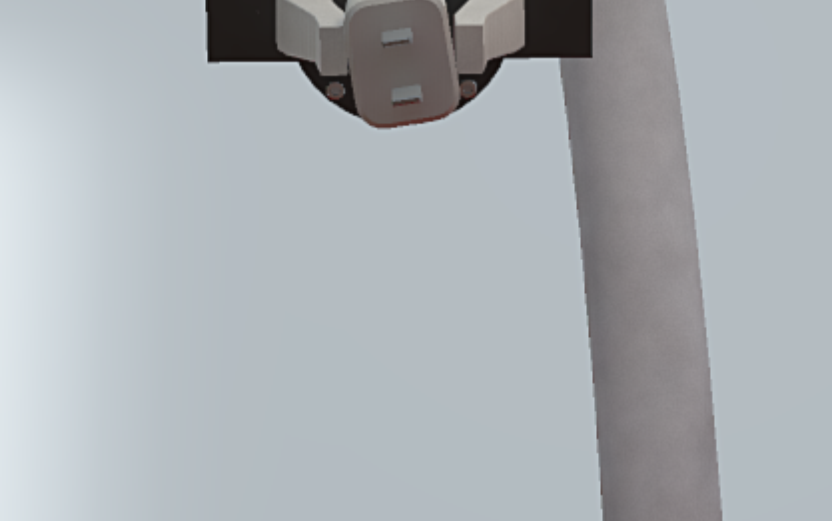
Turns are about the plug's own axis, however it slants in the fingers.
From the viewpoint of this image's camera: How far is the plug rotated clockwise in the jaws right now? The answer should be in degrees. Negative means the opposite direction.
-9
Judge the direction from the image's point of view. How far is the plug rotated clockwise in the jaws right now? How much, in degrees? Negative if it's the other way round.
-9
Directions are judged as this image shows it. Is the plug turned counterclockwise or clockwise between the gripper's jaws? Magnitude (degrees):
9° counterclockwise
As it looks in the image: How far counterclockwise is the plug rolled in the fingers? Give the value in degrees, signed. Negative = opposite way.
9
